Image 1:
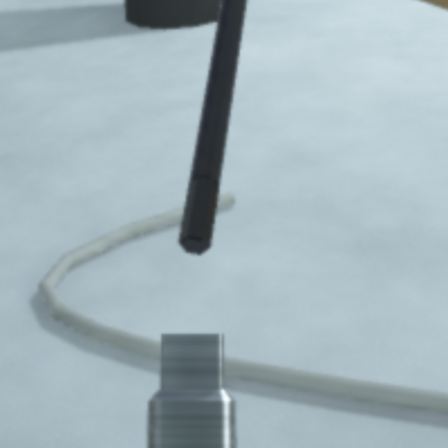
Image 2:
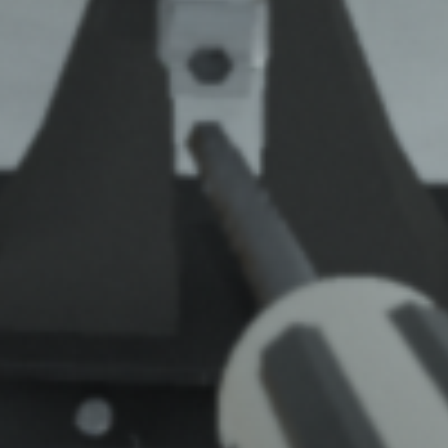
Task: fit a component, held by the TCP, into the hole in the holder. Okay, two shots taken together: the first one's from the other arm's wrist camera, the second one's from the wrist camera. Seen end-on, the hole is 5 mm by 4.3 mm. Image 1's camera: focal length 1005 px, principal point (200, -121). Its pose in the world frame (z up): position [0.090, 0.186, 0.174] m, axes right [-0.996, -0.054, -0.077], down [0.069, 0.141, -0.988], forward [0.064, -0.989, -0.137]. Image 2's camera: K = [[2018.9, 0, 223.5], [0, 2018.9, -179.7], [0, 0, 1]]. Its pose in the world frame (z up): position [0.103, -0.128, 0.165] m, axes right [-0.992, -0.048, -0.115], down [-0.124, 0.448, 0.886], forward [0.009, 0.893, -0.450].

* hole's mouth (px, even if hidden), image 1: (192, 337)
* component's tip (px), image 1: (194, 247)
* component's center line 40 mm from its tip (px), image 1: (228, 35)
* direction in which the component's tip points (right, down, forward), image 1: [-0.14, 0.60, -0.79]
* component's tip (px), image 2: (207, 140)
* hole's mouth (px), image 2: (210, 65)
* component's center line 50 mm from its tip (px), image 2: (283, 283)
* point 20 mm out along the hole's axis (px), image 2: (202, 175)
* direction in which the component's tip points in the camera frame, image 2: [-0.12, -0.04, 0.99]
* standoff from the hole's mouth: 11.1 mm
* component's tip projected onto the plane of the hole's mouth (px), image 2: (211, 81)
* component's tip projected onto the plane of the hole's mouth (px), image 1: (193, 335)
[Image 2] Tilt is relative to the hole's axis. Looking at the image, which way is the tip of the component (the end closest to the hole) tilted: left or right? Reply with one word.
left
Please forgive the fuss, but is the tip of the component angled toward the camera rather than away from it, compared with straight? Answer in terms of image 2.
No
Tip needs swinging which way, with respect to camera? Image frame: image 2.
Toward the camera.
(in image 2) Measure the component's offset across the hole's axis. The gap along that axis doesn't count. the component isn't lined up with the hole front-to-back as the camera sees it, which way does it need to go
forward, toward the camera
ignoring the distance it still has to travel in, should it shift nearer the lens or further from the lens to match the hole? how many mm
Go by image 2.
nearer the lens, 1.8 mm
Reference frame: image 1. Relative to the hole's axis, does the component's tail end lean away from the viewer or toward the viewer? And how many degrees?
away, 21°
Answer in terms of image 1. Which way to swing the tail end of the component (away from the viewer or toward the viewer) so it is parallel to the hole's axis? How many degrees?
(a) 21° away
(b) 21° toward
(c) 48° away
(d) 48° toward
b
